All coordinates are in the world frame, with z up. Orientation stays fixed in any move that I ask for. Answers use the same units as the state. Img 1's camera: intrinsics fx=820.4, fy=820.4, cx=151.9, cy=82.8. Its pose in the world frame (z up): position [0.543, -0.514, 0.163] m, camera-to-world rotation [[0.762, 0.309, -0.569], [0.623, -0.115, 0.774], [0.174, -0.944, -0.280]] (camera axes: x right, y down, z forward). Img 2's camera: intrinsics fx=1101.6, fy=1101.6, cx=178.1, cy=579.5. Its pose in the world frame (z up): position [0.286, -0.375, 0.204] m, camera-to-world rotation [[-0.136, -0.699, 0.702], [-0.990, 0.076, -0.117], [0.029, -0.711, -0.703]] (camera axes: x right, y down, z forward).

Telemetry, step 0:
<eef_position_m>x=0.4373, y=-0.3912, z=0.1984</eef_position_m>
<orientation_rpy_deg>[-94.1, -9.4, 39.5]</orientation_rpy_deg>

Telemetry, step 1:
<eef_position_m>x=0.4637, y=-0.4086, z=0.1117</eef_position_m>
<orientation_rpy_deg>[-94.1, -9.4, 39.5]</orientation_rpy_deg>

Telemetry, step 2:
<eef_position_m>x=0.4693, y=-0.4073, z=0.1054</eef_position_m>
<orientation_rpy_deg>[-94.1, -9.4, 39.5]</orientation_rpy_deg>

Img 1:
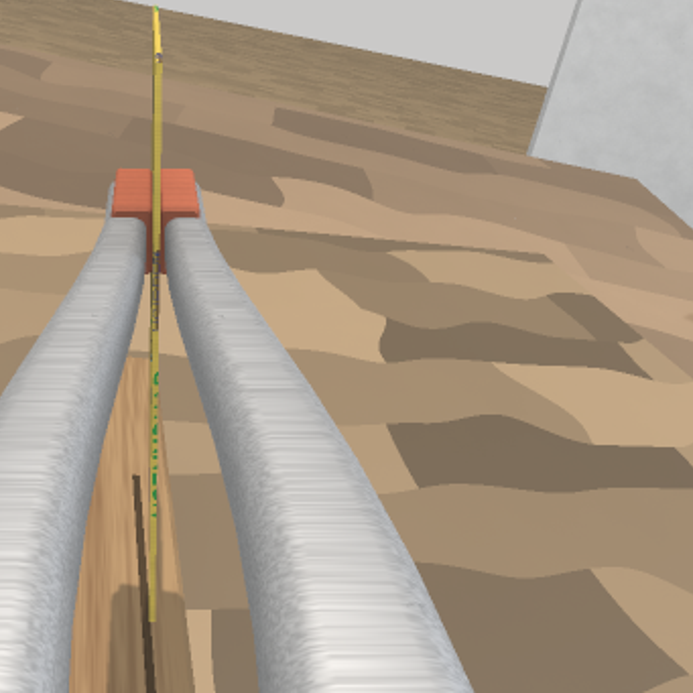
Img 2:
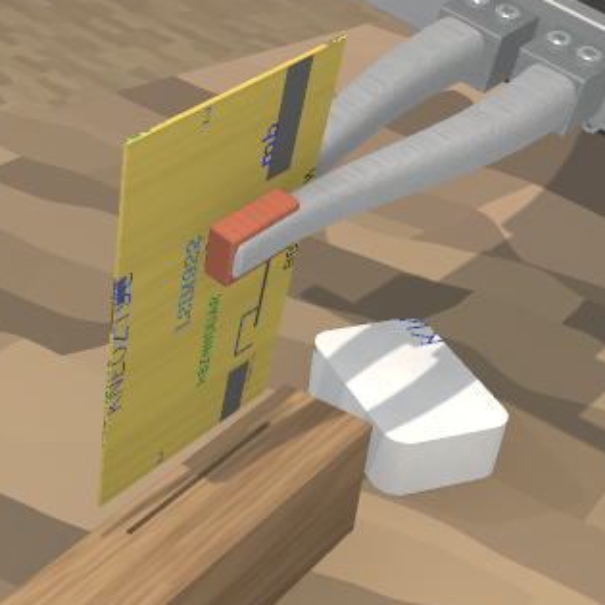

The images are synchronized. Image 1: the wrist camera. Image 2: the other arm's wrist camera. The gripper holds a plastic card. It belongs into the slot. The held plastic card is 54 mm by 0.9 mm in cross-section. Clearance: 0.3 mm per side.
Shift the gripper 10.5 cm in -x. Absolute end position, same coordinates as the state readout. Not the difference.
x=0.3643, y=-0.4073, z=0.1054
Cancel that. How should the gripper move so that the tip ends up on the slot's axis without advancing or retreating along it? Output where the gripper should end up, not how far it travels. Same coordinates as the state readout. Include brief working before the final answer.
Now at x=0.4693, y=-0.4073, z=0.1054
Move by x=0.0058, y=-0.0055, z=0.0000
x: 0.4693 + 0.0058 = 0.4751
y: -0.4073 - 0.0055 = -0.4128
z: 0.1054 + 0.0000 = 0.1054
Answer: x=0.4751, y=-0.4128, z=0.1054
